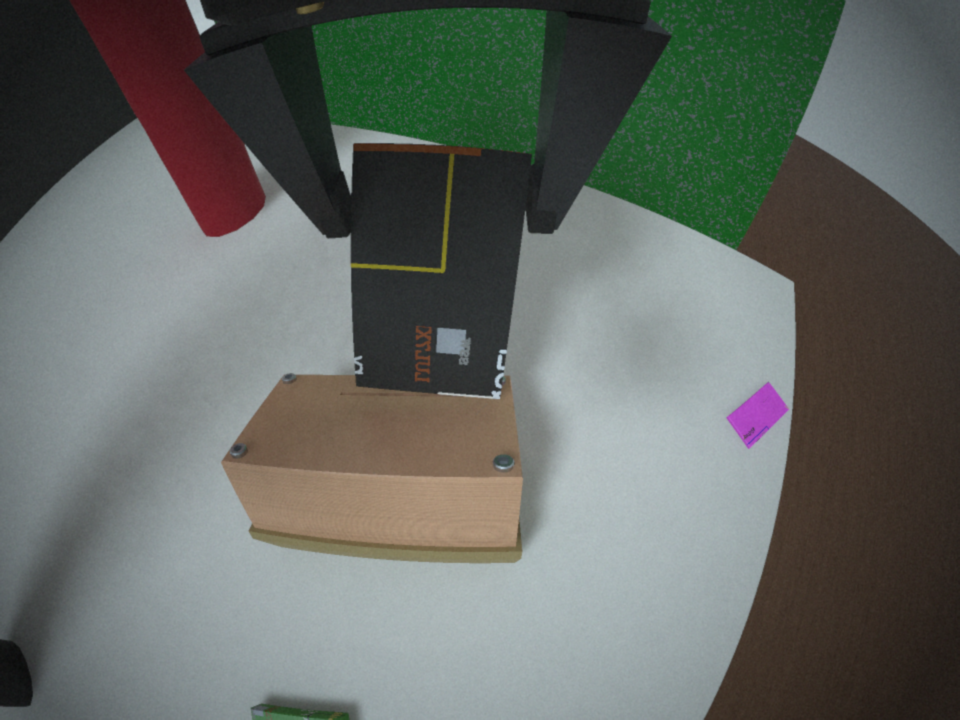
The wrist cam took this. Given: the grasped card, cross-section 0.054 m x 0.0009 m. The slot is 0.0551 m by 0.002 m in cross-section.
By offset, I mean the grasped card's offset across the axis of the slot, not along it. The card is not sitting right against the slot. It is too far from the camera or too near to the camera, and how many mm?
Too near to the camera, by 5.4 mm.

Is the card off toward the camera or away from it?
toward

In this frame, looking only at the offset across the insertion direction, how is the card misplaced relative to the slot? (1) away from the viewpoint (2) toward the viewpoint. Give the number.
2

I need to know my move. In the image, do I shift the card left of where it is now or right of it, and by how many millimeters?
Left of it, 7.1 mm

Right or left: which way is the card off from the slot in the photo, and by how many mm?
Right, 7.1 mm

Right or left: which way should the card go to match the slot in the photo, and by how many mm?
Left, 7.1 mm

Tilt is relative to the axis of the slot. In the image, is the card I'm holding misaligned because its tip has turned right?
No
